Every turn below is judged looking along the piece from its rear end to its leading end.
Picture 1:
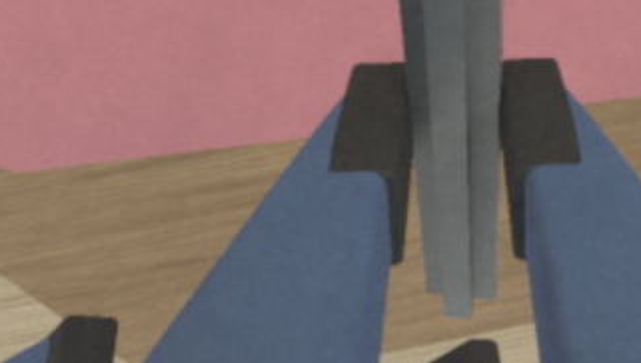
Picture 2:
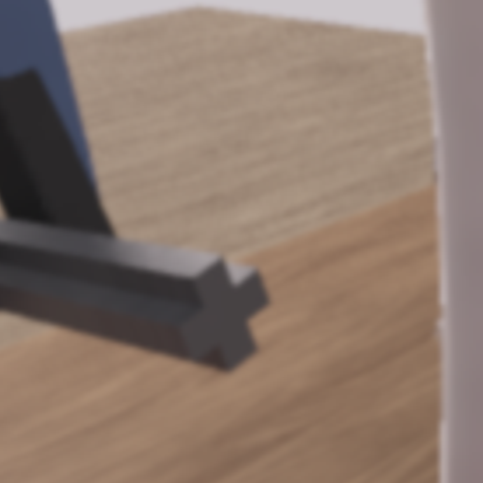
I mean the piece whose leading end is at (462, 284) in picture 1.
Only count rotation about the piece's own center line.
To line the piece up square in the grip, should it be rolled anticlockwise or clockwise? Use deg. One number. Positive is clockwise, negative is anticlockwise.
-9

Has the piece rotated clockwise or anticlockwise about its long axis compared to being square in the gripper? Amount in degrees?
Clockwise, 9°
